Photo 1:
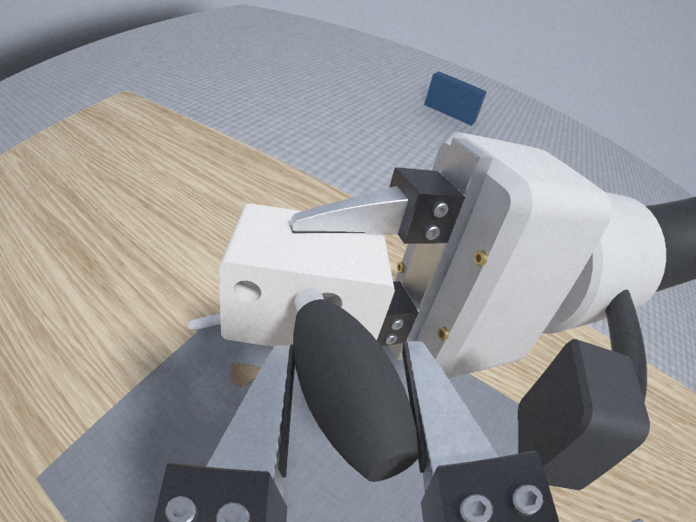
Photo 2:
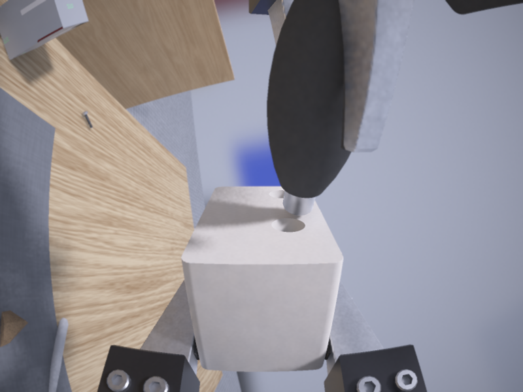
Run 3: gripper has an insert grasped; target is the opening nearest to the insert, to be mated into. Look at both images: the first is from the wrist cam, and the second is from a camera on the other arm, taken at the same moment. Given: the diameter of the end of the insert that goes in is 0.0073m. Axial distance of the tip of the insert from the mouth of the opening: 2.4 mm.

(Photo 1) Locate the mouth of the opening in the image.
[328, 303]
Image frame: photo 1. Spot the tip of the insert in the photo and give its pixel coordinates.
[307, 299]
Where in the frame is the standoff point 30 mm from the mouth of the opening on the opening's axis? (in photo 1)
[326, 399]
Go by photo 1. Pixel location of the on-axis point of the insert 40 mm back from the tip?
[373, 430]
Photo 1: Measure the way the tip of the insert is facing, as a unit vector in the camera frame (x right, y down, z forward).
[-0.37, -0.53, 0.76]
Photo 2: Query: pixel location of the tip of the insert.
[297, 205]
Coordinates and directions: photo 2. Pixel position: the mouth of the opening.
[288, 224]
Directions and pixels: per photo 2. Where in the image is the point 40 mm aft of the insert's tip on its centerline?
[328, 29]
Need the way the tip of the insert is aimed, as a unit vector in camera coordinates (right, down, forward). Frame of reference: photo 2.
[-0.08, 0.78, 0.62]
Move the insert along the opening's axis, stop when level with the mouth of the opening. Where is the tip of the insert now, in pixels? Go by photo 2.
[297, 215]
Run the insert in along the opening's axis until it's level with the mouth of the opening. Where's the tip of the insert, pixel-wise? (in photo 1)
[308, 292]
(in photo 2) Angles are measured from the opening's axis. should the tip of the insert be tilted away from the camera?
no
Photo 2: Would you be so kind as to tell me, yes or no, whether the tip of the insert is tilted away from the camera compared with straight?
Yes
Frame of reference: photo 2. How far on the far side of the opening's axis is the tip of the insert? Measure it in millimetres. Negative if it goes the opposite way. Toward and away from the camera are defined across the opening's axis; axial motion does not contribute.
5.9
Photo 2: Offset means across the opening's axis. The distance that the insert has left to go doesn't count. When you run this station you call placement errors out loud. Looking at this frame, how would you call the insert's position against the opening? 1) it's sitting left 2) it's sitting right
2
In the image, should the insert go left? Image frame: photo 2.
Yes
